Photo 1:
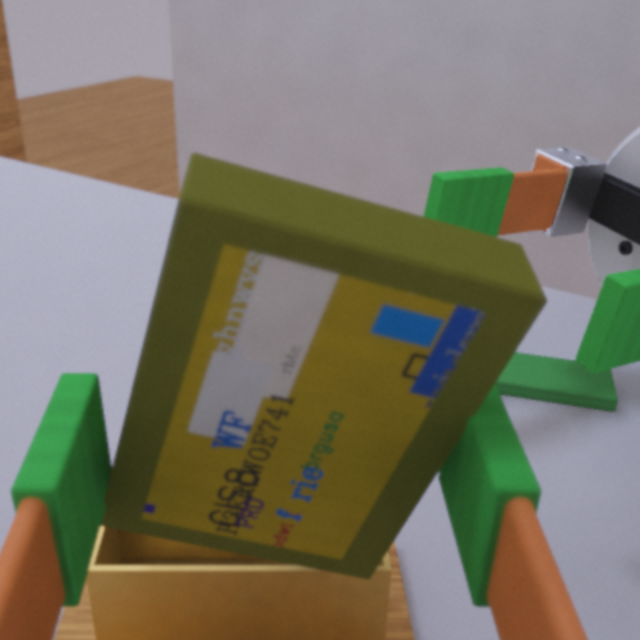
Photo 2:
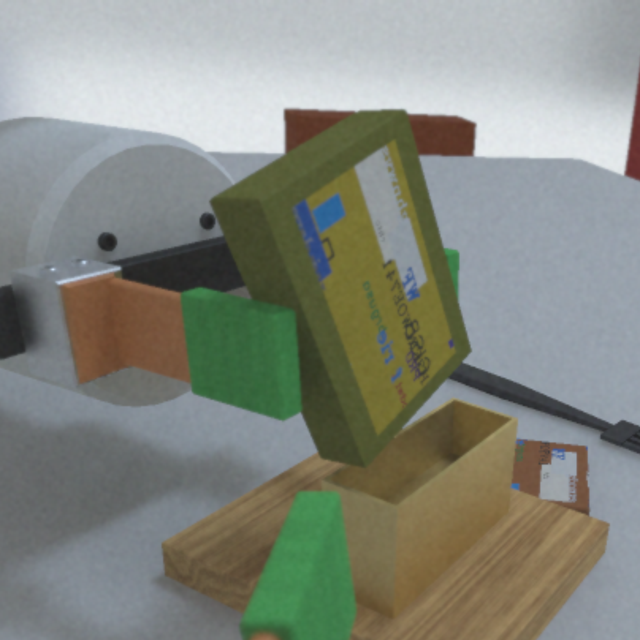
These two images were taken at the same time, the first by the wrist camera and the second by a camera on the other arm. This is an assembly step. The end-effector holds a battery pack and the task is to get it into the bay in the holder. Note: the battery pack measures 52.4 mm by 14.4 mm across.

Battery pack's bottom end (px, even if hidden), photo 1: (239, 522)
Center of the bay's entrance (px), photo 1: (240, 529)
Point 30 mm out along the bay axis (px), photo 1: (237, 411)
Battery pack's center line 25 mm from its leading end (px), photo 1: (275, 437)
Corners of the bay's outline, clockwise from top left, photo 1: (113, 496), (372, 496), (384, 565), (93, 565)
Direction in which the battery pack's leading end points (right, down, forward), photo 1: [-0.28, 0.78, 0.56]
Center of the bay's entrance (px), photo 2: (428, 446)
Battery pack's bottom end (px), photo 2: (401, 403)
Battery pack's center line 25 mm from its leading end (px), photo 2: (374, 324)
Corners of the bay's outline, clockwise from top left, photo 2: (328, 479), (454, 399), (512, 418), (396, 505)
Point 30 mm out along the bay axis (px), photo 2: (434, 343)
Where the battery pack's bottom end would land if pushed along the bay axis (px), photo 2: (400, 436)
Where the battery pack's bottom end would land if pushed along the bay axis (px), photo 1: (240, 562)

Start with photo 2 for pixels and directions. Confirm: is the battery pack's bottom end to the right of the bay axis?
No

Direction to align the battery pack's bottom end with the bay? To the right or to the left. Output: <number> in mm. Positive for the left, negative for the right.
-7.8

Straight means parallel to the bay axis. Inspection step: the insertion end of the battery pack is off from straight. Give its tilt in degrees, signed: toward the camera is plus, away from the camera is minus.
-9°

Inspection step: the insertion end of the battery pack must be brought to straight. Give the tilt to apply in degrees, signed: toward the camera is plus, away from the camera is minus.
9°

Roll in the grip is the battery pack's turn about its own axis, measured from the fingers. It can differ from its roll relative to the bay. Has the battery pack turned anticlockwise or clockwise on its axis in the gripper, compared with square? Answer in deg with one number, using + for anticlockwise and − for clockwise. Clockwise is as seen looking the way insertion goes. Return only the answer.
-1

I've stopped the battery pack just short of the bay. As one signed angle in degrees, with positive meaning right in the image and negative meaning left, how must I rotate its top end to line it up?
17°

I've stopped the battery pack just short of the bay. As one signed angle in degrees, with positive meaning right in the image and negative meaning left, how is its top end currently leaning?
-17°

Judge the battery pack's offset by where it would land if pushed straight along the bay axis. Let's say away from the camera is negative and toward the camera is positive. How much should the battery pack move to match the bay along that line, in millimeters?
+4.8 mm

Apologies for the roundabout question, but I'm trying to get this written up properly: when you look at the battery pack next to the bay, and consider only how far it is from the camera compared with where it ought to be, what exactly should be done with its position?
Move it closer to the camera
